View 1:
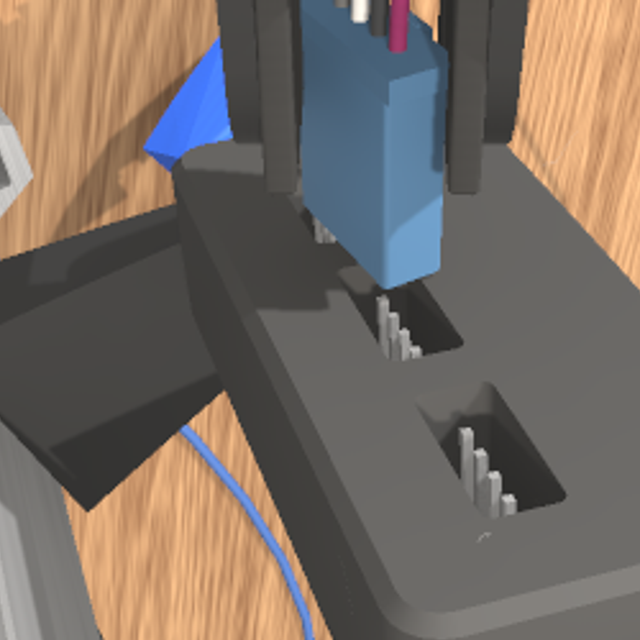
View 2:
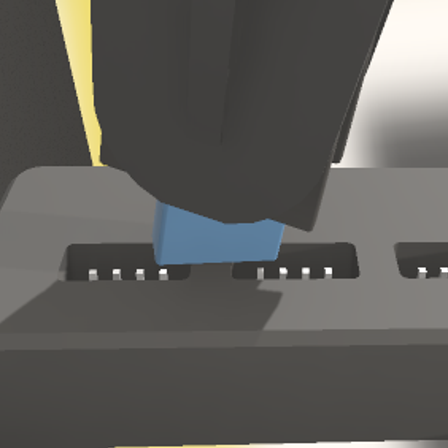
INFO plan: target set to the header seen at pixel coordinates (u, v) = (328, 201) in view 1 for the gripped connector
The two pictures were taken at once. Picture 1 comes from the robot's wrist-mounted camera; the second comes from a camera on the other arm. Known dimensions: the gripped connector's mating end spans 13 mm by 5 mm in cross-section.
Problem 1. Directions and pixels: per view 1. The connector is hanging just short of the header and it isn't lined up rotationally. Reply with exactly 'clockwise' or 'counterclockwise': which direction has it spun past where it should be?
counterclockwise

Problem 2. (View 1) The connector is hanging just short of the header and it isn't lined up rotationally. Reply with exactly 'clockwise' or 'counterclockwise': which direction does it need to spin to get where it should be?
clockwise

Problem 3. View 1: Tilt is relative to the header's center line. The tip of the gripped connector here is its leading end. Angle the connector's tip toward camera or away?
toward

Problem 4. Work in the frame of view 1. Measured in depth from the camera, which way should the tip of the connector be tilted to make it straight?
Toward the camera

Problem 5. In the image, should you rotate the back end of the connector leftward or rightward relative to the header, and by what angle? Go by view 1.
Leftward, 2°

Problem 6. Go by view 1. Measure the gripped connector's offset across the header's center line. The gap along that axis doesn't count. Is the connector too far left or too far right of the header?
right

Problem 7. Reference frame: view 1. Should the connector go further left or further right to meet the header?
left

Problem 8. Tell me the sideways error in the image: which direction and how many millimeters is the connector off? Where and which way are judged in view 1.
Right, 3.1 mm

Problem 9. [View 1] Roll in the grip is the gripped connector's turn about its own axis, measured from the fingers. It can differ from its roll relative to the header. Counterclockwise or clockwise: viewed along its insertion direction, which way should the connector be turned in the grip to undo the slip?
It should be turned clockwise in the grip.

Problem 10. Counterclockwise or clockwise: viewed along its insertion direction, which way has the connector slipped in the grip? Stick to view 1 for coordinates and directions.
It has slipped counterclockwise in the grip.

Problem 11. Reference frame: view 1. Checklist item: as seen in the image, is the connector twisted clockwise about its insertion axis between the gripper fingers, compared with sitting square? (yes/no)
No

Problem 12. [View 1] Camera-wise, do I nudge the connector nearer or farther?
farther

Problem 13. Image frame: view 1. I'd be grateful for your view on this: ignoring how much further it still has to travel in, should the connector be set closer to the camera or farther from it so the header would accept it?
farther
